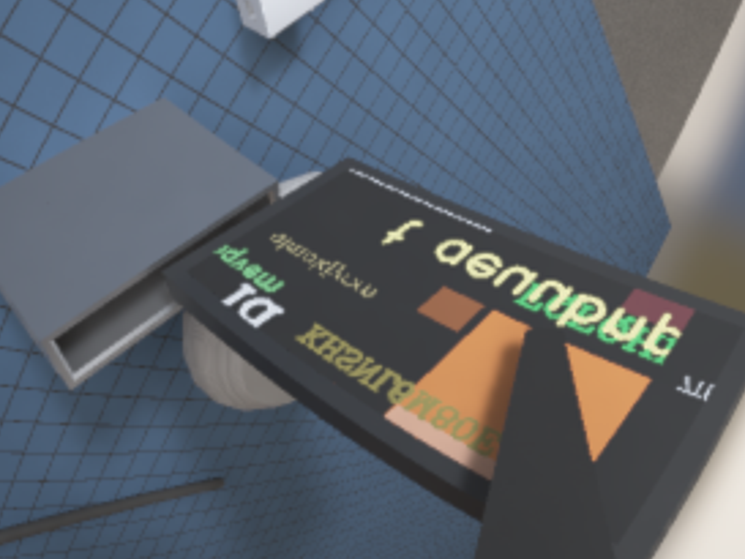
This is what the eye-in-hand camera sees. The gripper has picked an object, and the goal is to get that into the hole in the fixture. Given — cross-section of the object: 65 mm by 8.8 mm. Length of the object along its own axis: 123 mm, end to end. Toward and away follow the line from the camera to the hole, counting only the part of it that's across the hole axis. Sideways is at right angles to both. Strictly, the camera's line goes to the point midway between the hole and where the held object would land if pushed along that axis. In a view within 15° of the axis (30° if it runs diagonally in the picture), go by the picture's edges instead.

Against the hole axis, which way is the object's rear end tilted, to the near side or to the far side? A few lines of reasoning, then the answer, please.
Tip at [264, 222]
50 mm back along its center line: [402, 303]
If it were straight, that would be at [408, 323]
The difference has a component of 14.3 px to the near side
At about 1.8 px/mm, that's 14.3 / 1.8 = 7.9 mm
Its rear end leans asin(7.9 / 50) = 9° that way, so its tip points to the far side
=> Near side
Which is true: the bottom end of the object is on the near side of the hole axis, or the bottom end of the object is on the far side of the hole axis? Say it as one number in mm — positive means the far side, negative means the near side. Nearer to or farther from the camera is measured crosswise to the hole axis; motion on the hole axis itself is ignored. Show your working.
Tip at [264, 222], hole at [174, 282]
Gap along the axis ≈ 2.9 mm
Pushed straight in, it lands at [257, 217]
Its miss has a component of 25.0 px to the far side
Scale that way ≈ 2.42 px/mm
Offset = 25.0 / 2.42 = 10.3 mm
=> 10.3
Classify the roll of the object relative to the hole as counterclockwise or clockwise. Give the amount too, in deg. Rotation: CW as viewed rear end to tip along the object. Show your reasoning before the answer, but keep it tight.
Across its tip, its midline runs from [166, 284] to [350, 168]
Matched to the hole, that would run from [167, 287] to [349, 165]
So it's rolled about 2° clockwise
=> 2° clockwise
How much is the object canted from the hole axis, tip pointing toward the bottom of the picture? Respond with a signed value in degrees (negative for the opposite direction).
3
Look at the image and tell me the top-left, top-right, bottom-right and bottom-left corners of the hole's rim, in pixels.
[55, 342], [270, 194], [277, 230], [75, 376]
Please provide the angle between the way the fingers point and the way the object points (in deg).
58
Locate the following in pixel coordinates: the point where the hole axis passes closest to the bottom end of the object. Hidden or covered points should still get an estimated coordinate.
[181, 288]
